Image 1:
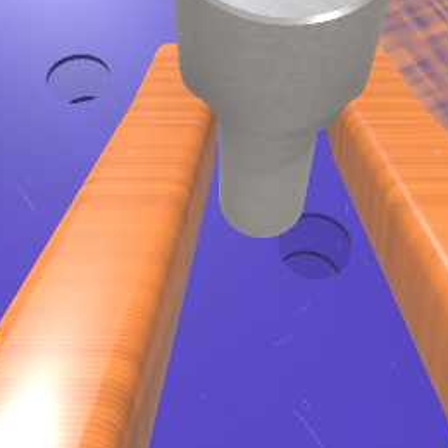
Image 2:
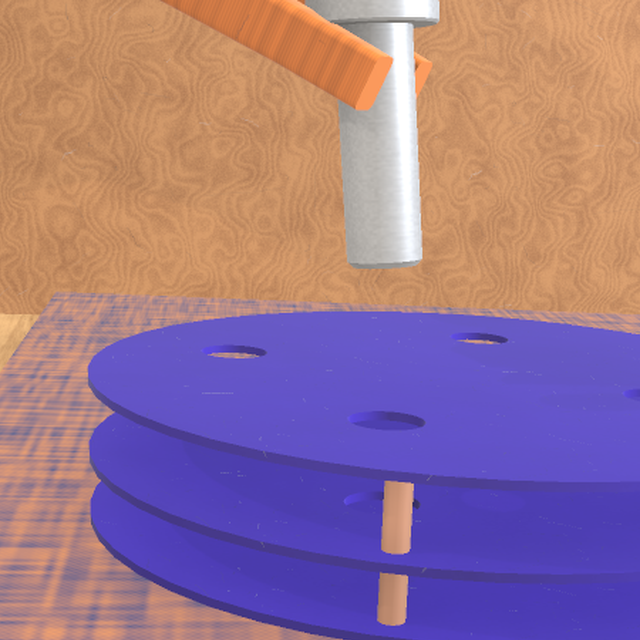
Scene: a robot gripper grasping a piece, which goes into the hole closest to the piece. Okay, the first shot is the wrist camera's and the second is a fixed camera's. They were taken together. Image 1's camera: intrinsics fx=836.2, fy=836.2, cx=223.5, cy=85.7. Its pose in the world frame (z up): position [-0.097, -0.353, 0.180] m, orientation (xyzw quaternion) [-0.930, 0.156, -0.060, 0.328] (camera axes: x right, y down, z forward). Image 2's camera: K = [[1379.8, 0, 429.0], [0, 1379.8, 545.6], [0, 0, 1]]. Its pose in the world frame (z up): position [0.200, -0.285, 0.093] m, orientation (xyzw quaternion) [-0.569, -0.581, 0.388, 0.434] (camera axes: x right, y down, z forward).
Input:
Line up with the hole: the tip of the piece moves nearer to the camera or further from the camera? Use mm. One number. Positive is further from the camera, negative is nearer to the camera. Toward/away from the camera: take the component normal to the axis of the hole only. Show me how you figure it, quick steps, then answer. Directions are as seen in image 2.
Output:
Image 2: lower end at (385, 266), hole at (386, 420)
Image 1: lower end at (261, 200), hole at (314, 245)
Let g be the gap along the axis, d the offset away from image 2's camera, and s the offset to the right in image 2
s ≈ -1.8 mm
In image 2 it looks 29.2 mm out along the axis: 0.97 g + 0.24 d = 29.2
In image 1 it looks -10.2 mm across the axis (right is positive): -0.84 d - 0.54 s = -10.2
Solving: g = 26.8 mm, d = 13.3 mm
Final answer: -13.3

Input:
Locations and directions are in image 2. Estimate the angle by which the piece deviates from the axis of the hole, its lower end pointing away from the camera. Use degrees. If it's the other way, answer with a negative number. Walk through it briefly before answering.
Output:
If it were straight, the piece would be seen about 83° from end-on
It's seen about 85° from end-on
Its upper end leans 85 - 83 = 2° further from the camera, so its lower end points nearer to the camera
Final answer: -2

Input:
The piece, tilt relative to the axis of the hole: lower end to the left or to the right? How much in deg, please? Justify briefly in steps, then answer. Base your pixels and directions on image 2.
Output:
Lower end at (385, 266)
30 mm back along its center line: (376, 100)
If it were straight, that would be at (393, 100)
The difference has a component of 16.7 px to the left
At about 5.45 px/mm, that's 16.7 / 5.45 = 3.1 mm
Its upper end leans asin(3.1 / 30) = 6° that way, so its lower end points to the right
Final answer: 6° right

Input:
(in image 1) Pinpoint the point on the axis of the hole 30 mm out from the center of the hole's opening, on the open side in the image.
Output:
(331, 160)

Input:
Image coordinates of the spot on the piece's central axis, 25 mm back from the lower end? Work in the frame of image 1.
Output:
(267, 127)

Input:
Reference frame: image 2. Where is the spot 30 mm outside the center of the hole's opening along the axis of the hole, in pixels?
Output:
(395, 258)

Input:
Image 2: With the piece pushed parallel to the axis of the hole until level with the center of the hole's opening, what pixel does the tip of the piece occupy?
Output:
(378, 403)

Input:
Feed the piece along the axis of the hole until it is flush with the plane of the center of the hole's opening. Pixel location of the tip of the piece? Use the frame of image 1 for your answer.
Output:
(255, 272)
